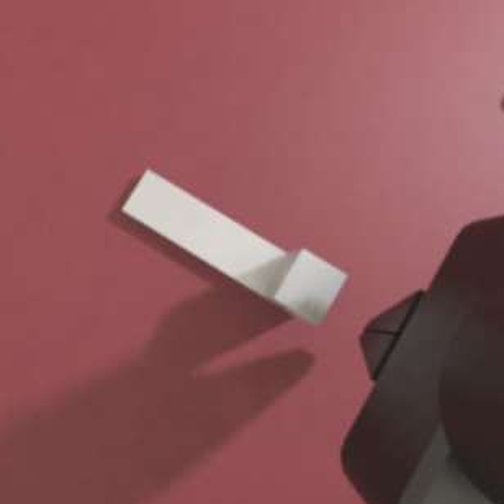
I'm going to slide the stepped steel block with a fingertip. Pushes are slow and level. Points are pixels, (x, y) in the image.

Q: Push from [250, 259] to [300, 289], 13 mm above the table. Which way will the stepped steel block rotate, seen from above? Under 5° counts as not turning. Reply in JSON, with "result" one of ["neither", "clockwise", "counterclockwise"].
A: {"result": "neither"}
